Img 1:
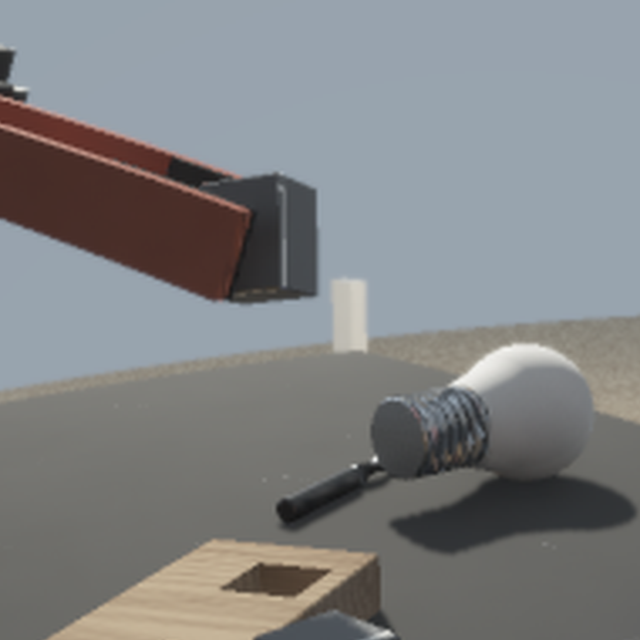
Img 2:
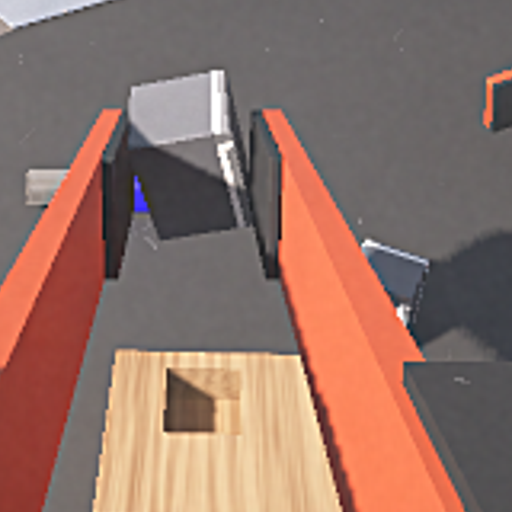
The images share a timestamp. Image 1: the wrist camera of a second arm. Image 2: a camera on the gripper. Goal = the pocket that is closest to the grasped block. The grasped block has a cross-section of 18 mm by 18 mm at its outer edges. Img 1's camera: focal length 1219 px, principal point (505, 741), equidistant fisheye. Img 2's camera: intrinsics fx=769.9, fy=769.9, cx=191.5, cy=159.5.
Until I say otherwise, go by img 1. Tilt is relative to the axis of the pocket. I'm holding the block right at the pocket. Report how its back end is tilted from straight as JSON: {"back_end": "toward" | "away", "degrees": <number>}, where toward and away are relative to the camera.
{"back_end": "away", "degrees": 14}
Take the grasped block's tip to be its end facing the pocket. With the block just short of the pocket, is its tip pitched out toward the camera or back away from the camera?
Out toward the camera
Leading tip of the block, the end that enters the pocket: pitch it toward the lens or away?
Away
